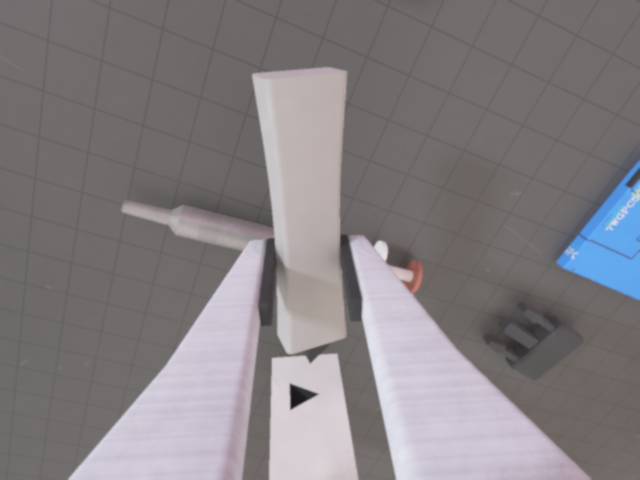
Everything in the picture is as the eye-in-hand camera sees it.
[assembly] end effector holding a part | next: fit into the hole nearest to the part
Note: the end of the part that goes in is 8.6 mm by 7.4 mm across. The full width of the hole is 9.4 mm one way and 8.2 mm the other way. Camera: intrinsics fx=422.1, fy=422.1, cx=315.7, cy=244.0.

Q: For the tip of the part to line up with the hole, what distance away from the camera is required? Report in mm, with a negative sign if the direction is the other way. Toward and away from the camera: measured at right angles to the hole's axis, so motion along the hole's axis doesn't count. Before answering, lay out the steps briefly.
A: Leading end at (312, 351), hole at (299, 395)
Gap along the axis ≈ 8.6 mm
Pushed straight in, it lands at (313, 374)
Its miss has a component of 20.5 px away from the camera
Scale that way ≈ 2.75 px/mm
Offset = 20.5 / 2.75 = 7.5 mm
Answer: -7.5
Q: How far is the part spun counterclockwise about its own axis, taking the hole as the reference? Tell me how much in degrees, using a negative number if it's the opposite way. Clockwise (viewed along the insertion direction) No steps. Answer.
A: 18
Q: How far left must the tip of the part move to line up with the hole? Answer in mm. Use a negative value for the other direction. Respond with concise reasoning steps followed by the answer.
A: Leading end at (312, 351), hole at (299, 395)
Gap along the axis ≈ 8.6 mm
Pushed straight in, it lands at (313, 374)
Its miss has a component of 14.4 px right
Scale that way ≈ 3.57 px/mm
Offset = 14.4 / 3.57 = 4.0 mm
Answer: 4.0
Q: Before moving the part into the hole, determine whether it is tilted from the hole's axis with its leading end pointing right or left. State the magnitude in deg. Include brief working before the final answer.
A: Leading end at (312, 351)
50 mm back along its center line: (304, 181)
If it were straight, that would be at (307, 181)
The difference has a component of 2.8 px left
At about 4.51 px/mm, that's 2.8 / 4.51 = 0.6 mm
Its rear end leans asin(0.6 / 50) = 1° that way, so its leading end points right
Answer: right, 1 degree
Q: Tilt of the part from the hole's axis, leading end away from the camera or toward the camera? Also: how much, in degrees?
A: 0 degrees
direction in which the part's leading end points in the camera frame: [0.03, 0.88, 0.48]
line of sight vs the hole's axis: 42 degrees
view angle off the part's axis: 47 degrees
